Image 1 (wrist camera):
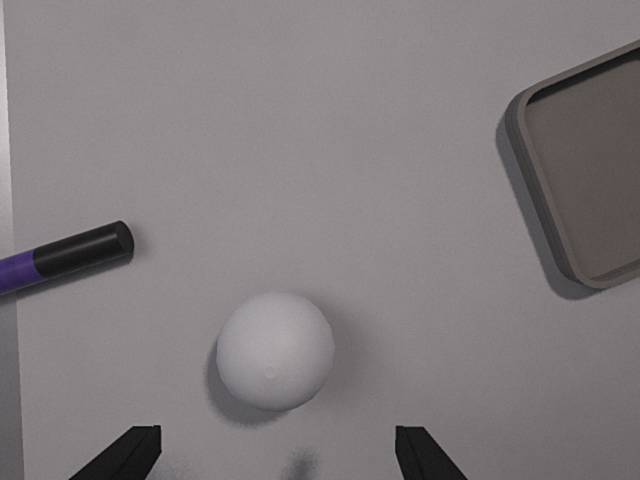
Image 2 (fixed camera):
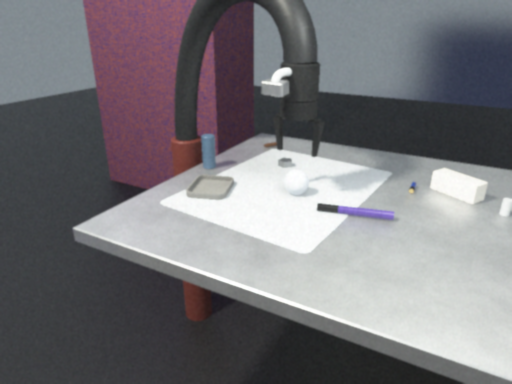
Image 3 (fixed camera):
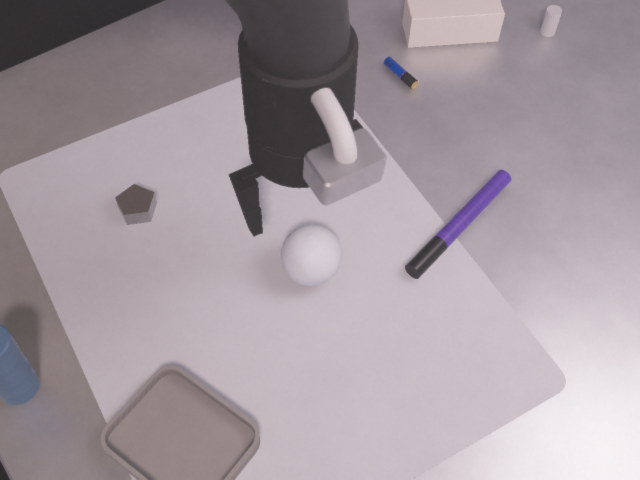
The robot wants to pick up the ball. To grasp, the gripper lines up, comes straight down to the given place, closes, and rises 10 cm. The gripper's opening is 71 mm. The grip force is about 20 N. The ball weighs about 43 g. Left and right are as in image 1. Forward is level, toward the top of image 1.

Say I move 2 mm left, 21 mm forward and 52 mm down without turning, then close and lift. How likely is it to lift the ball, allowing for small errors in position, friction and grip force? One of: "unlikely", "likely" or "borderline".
borderline

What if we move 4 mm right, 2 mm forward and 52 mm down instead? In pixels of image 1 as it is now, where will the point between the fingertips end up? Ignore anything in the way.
(297, 366)

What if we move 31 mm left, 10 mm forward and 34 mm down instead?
(203, 364)
